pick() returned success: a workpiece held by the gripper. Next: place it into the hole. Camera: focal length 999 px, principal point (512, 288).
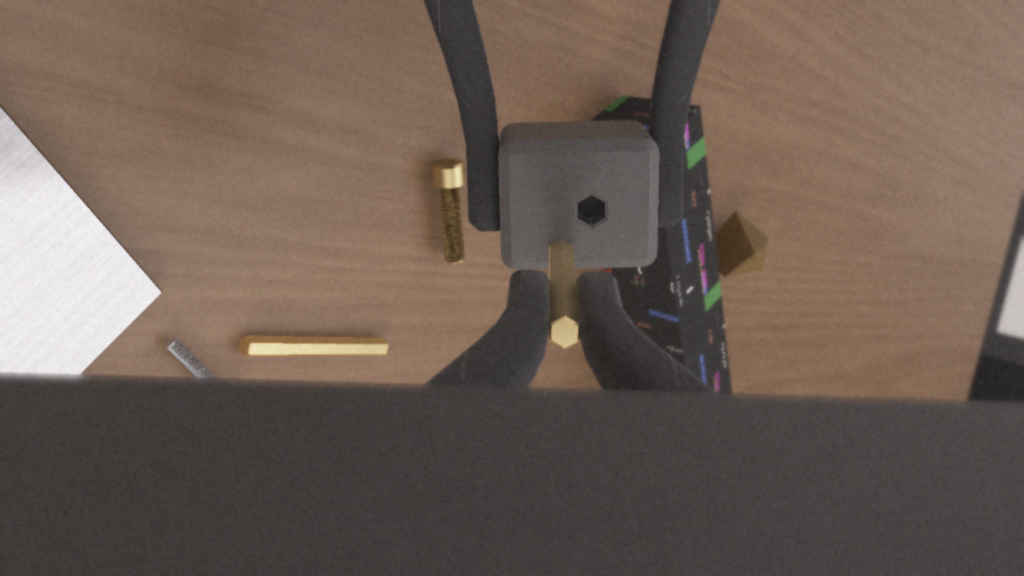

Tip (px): (560, 252)
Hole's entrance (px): (591, 211)
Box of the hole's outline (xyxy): [577, 196, 605, 225]
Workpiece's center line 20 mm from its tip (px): (562, 282)
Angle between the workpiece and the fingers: 0 deg
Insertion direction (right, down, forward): [0.00, -0.32, 0.95]
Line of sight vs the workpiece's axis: 16 deg
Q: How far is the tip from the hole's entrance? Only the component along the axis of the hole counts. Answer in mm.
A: Hard to tell from nearly end-on: roughly 0 to 13 mm. A look from the side would settle it.
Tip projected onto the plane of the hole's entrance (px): (560, 251)
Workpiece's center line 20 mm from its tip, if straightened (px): (565, 284)
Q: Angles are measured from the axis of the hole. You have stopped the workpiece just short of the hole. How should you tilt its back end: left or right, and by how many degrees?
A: Right, 2°
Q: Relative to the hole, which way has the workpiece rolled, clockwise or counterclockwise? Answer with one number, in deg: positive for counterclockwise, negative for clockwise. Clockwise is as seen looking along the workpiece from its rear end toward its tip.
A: -2
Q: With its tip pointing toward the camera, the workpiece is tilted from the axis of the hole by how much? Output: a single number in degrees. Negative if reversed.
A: -1
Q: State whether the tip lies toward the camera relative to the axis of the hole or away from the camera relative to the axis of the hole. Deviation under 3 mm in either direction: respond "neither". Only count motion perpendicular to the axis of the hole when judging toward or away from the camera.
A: Away
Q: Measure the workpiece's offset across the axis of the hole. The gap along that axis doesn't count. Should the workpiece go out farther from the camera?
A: No
